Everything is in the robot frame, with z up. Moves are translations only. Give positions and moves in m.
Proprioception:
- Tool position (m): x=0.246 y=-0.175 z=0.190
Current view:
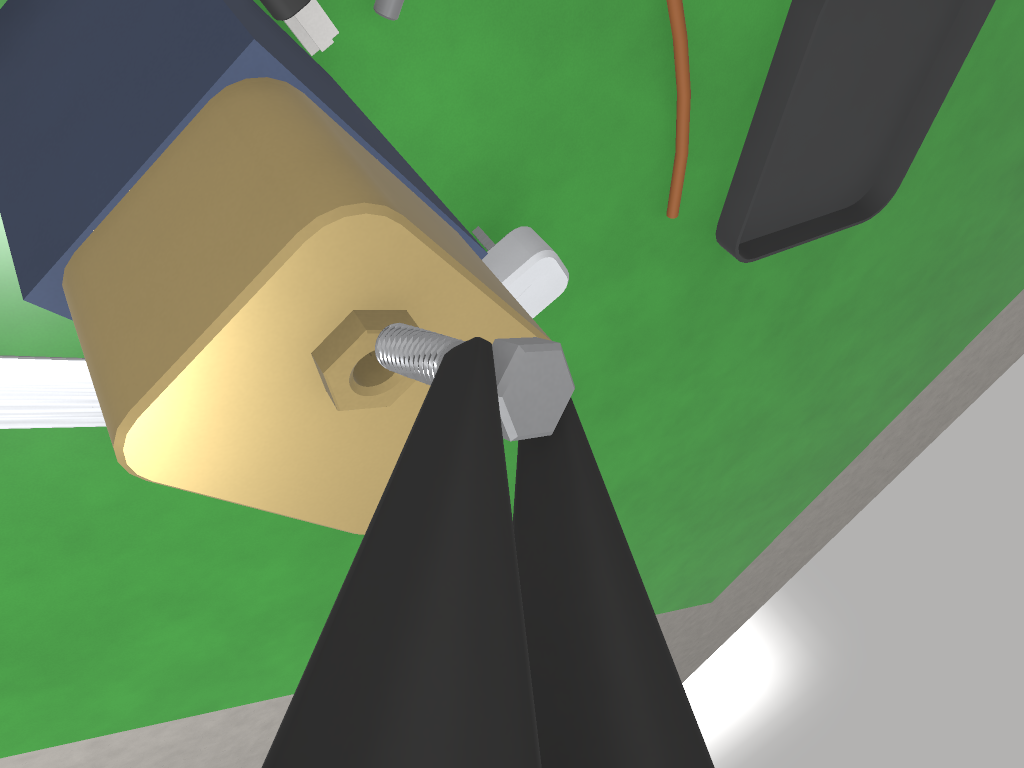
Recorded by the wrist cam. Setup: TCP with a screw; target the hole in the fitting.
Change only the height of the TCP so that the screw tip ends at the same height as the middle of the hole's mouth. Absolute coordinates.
x=0.246 y=-0.175 z=0.185
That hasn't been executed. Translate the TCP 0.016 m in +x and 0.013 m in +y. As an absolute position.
x=0.262 y=-0.162 z=0.190
